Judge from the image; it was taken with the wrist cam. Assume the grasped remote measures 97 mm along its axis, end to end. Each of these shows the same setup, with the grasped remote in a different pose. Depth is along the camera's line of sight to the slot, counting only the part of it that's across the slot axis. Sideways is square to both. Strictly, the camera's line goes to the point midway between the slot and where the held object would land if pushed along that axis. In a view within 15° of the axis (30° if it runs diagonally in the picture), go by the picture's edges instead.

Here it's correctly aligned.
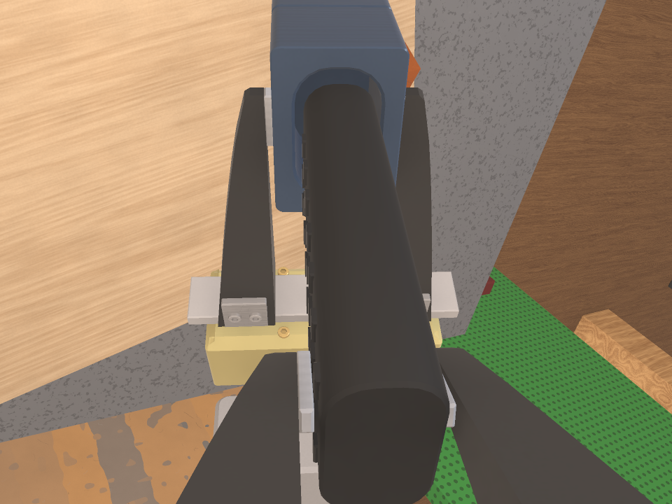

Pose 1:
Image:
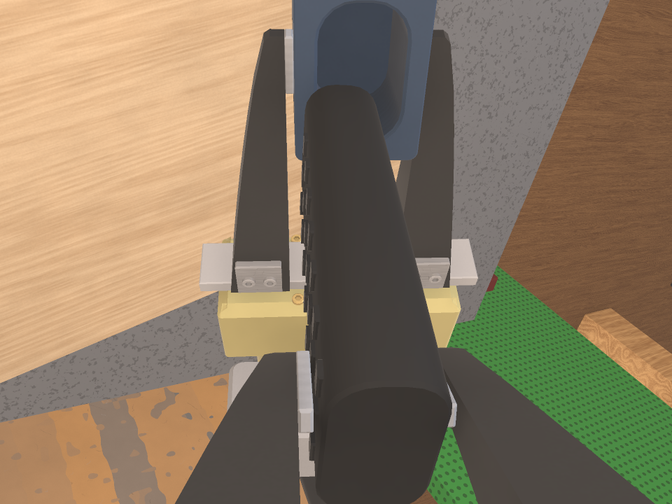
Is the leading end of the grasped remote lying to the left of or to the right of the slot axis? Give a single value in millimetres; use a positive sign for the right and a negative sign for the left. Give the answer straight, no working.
-9

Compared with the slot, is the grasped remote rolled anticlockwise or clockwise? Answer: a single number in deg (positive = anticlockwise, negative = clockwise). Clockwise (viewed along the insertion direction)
-3

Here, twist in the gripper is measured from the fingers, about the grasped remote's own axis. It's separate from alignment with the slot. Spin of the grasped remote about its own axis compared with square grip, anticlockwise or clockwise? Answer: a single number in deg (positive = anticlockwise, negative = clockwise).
-3

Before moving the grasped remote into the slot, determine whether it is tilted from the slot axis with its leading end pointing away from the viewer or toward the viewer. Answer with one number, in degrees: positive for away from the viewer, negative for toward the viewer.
0

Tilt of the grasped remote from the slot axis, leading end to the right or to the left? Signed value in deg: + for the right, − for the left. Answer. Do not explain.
0
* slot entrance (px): (361, 78)
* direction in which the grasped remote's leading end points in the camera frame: [-0.07, -0.63, 0.77]

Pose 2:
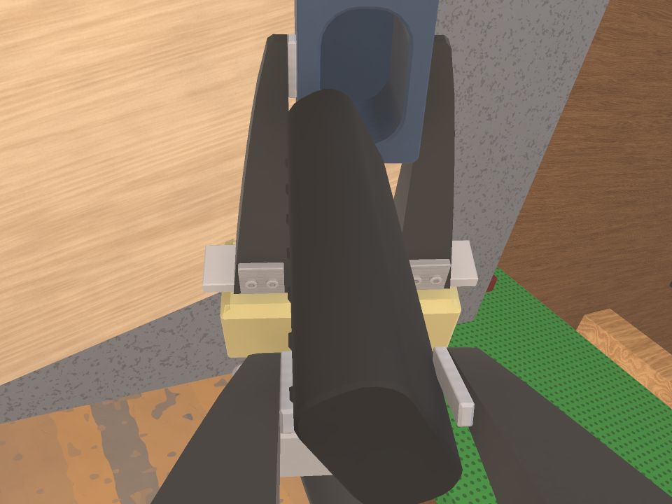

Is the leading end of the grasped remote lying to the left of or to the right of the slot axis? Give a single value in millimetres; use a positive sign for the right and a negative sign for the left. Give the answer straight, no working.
-10

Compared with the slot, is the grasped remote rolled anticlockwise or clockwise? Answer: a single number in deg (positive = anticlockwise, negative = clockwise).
28

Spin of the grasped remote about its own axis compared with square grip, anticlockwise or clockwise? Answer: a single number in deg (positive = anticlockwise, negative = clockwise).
28

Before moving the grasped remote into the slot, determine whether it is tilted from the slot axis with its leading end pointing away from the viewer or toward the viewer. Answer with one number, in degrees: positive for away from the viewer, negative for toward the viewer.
1

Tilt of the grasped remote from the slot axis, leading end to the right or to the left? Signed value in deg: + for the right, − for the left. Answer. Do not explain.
0
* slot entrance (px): (363, 83)
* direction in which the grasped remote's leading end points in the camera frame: [-0.07, -0.62, 0.78]

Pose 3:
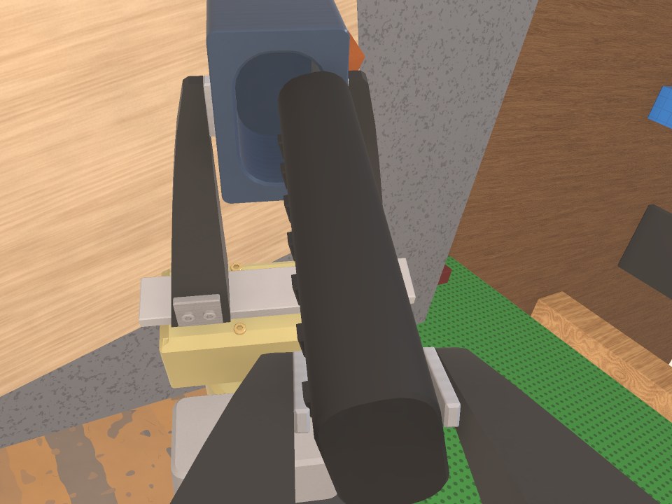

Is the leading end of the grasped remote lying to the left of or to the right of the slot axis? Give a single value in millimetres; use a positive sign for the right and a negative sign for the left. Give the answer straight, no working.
10

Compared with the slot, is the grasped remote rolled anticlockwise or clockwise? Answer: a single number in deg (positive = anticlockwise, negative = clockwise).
13

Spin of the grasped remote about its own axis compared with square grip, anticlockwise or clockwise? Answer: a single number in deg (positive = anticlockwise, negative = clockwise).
13

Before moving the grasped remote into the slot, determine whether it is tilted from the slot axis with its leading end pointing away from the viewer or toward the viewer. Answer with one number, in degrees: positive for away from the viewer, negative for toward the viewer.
-3

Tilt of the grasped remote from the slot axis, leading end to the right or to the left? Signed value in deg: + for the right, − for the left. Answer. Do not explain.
2
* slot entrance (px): (281, 123)
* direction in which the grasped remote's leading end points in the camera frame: [-0.12, -0.67, 0.73]

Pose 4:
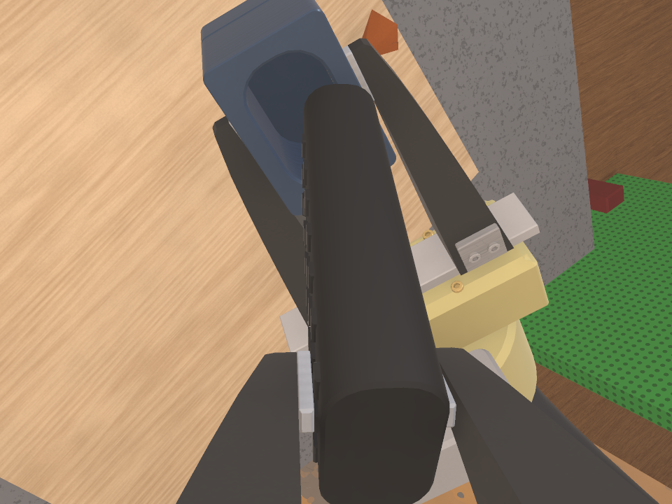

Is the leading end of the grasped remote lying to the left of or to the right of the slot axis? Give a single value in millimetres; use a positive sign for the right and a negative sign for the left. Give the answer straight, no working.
6

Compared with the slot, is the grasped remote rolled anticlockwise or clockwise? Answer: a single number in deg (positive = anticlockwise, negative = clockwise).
-28

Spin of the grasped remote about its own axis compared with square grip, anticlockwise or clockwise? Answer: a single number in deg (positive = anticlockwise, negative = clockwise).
0

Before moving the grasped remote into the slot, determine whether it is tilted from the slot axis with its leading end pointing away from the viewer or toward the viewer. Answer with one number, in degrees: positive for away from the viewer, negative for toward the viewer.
-2

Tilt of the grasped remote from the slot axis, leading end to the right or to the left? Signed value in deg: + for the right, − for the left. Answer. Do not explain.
8
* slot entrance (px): (306, 122)
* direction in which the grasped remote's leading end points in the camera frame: [-0.07, -0.63, 0.77]

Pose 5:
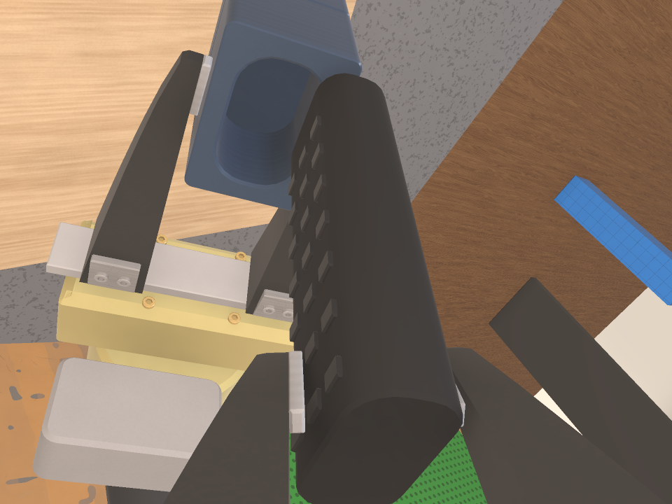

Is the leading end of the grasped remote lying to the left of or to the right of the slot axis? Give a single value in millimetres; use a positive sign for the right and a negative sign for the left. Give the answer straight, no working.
18

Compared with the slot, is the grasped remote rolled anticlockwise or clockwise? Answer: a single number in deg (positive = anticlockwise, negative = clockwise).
0

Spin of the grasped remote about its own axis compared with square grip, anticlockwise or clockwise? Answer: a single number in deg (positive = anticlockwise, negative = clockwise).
-19

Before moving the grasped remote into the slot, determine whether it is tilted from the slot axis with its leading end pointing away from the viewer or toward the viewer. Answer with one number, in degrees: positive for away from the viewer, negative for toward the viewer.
1

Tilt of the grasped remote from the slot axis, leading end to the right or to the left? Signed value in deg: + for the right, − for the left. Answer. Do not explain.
1
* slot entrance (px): (268, 128)
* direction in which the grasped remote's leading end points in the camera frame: [-0.06, -0.67, 0.74]

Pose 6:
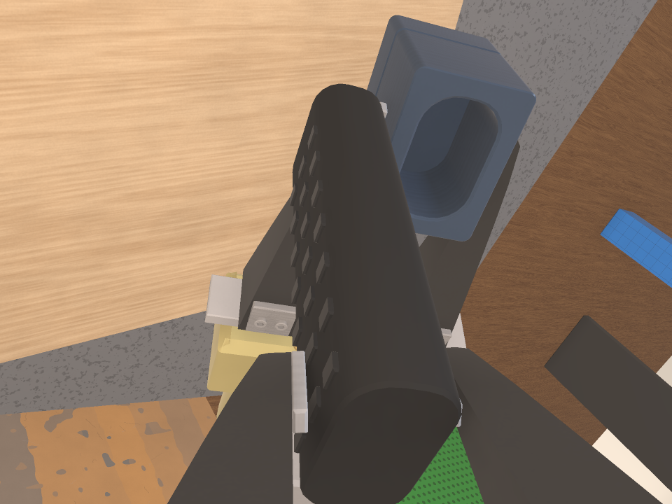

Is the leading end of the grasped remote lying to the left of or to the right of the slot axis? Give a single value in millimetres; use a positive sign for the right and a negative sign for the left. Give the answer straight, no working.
-27

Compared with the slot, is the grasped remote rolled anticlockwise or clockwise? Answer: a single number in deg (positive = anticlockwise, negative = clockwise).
-2

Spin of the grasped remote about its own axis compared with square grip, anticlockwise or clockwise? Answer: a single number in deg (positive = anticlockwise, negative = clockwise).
-16

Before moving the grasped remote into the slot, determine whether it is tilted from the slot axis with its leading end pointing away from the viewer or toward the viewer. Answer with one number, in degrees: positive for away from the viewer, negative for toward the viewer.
-2

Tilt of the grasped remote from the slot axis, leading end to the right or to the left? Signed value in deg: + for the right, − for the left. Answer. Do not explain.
2
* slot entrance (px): (445, 163)
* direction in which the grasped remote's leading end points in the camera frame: [-0.07, -0.63, 0.77]

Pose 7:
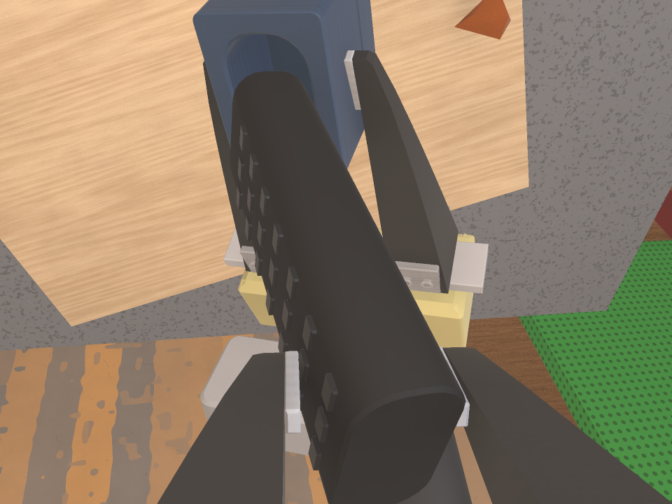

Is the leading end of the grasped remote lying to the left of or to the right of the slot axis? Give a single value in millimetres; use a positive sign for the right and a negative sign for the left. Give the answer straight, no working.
2

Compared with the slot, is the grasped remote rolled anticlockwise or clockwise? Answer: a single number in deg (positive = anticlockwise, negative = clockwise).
-17

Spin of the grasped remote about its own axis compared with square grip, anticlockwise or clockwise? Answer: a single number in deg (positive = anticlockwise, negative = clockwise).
-7

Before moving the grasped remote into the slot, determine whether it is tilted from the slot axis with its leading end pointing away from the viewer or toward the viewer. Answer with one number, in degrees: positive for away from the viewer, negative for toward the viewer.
19

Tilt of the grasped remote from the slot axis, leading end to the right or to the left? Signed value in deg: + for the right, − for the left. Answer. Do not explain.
-26
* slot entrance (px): (273, 102)
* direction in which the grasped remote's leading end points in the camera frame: [-0.28, -0.66, 0.70]
